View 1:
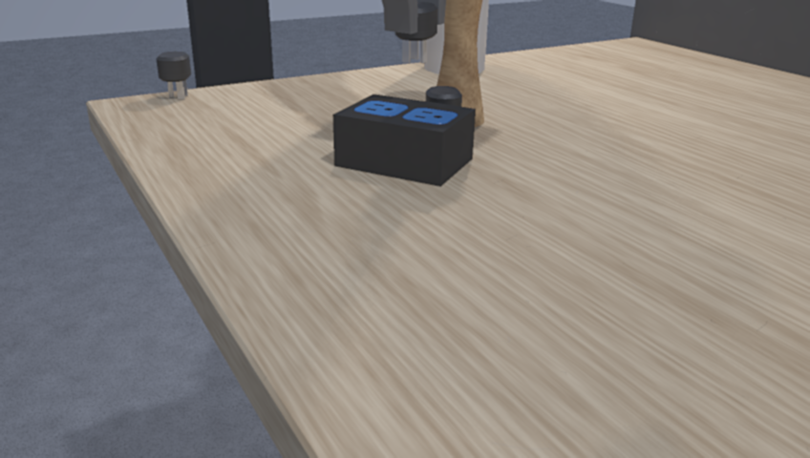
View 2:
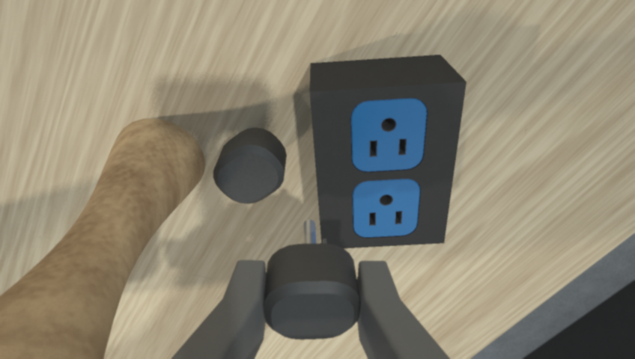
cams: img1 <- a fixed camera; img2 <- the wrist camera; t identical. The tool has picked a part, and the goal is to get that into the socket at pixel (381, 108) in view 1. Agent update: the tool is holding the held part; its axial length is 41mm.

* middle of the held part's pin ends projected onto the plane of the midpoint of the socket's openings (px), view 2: (309, 195)
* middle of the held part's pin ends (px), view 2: (309, 234)
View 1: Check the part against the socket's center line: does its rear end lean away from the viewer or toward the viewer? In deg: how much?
toward, 1.8 degrees
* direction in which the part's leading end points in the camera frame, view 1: [0.01, 0.89, 0.46]
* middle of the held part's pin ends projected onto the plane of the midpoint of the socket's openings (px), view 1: (415, 98)
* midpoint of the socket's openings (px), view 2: (385, 210)
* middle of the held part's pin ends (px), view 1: (416, 61)
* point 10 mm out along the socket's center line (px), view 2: (389, 223)
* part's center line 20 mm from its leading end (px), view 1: (416, 34)
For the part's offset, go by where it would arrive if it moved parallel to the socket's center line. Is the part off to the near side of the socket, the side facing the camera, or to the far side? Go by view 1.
far
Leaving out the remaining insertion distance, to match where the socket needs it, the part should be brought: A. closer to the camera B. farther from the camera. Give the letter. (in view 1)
A
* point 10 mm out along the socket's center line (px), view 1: (381, 94)
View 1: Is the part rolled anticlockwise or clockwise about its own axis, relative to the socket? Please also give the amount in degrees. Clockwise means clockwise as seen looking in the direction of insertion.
clockwise, 4.4 degrees
